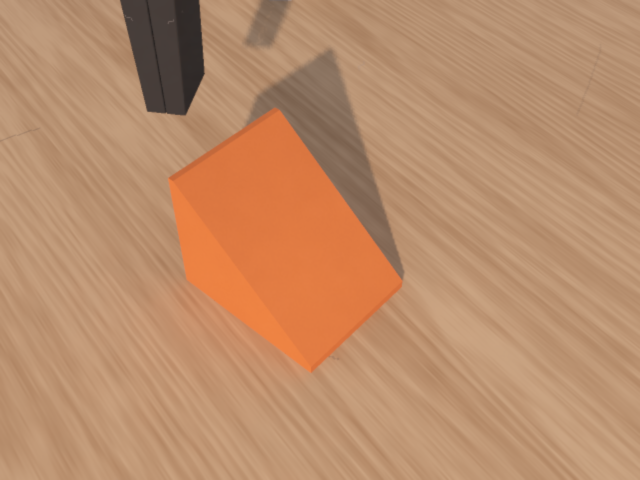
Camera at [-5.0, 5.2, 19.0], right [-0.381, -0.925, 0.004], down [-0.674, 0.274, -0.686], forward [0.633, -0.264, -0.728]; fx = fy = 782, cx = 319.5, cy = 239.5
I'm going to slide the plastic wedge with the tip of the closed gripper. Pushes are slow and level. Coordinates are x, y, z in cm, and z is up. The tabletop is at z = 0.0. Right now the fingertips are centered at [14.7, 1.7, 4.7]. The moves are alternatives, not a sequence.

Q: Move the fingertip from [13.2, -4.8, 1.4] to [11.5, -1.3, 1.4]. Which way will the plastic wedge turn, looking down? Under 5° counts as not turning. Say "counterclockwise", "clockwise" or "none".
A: none

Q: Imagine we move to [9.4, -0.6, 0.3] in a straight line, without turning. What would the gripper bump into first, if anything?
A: The plastic wedge

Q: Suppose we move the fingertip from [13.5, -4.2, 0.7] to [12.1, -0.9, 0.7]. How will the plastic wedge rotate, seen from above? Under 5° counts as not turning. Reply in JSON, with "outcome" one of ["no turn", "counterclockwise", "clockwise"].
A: {"outcome": "counterclockwise"}

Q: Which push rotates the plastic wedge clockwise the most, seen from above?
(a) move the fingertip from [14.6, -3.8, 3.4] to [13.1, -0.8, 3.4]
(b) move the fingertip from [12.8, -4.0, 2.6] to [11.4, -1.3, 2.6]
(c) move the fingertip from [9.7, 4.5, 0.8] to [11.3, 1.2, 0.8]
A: (c)

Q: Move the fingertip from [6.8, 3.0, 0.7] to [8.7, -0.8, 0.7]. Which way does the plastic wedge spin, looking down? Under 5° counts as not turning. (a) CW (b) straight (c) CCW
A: c

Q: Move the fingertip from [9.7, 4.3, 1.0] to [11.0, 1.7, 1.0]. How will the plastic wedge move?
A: It slides, and turns clockwise by about 20° (seen from above).

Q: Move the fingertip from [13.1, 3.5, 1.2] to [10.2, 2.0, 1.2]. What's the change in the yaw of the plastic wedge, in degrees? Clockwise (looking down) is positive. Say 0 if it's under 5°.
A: -37

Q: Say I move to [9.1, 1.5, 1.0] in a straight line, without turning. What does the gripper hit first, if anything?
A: The plastic wedge

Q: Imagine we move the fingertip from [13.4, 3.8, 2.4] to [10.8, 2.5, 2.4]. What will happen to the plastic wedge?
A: It slides, and turns counterclockwise by about 20° (seen from above).

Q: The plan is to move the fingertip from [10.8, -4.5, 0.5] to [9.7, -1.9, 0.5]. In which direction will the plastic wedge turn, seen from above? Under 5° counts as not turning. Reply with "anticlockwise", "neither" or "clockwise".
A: clockwise

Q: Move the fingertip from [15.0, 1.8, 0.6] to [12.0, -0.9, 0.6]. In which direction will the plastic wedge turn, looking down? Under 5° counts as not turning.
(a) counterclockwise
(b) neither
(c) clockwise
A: c

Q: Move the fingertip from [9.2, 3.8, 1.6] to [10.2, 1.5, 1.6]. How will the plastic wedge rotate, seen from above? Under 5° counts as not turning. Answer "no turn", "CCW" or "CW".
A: no turn

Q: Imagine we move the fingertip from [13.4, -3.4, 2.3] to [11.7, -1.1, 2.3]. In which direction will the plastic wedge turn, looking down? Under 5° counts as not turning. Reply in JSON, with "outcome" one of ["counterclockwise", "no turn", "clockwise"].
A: {"outcome": "no turn"}

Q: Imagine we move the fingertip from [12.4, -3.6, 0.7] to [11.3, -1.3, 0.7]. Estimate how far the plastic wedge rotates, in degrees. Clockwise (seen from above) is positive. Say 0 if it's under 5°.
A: 0
